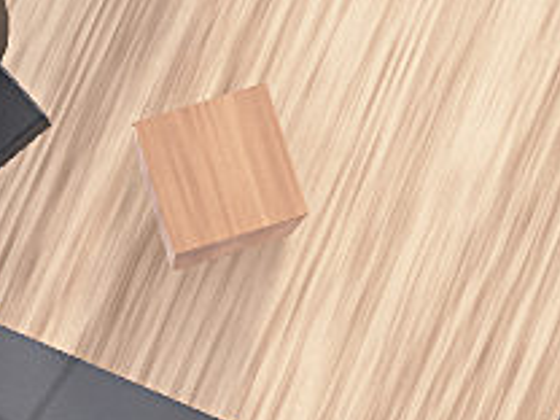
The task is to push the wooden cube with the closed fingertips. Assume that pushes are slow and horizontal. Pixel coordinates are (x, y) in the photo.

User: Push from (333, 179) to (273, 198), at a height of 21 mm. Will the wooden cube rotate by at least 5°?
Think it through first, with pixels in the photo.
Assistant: In the photo, it goes mostly left.
The center of mass is at (216, 182).
The push's line passes below the center of mass.
Pushing left, below the center of mass, turns it clockwise.
Answer: Yes.
